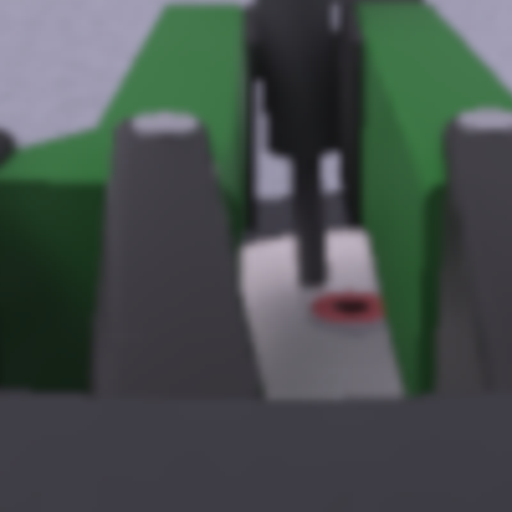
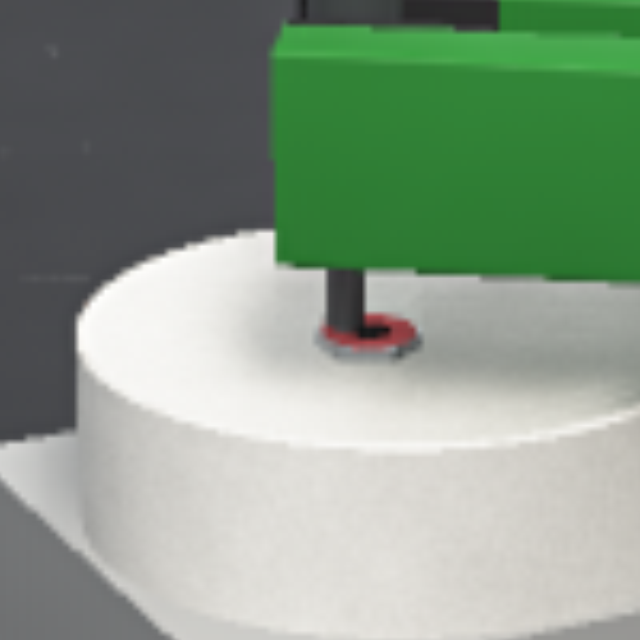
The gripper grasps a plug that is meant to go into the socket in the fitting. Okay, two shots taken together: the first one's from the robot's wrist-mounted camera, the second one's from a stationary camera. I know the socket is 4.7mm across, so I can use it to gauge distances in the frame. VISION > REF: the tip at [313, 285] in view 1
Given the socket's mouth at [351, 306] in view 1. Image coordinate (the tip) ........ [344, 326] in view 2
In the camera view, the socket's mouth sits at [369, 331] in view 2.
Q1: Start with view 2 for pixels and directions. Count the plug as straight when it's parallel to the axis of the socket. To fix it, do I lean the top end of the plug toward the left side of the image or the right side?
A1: Left side

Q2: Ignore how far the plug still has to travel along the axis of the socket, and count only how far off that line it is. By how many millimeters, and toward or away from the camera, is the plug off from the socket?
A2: 4.1 mm toward the camera.

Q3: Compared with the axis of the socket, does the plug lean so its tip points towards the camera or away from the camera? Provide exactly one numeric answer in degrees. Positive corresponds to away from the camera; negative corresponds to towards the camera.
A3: 4

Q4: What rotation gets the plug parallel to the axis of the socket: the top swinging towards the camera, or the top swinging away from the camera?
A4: Away

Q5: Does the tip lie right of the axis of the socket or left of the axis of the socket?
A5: Left

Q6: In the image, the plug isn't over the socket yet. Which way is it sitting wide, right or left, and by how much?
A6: Left, 2.5 mm
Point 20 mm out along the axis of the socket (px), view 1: [354, 149]
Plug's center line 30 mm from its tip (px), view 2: [353, 48]
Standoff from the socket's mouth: 2.0 mm
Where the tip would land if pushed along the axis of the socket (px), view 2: [344, 345]
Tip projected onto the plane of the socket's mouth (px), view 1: [313, 300]
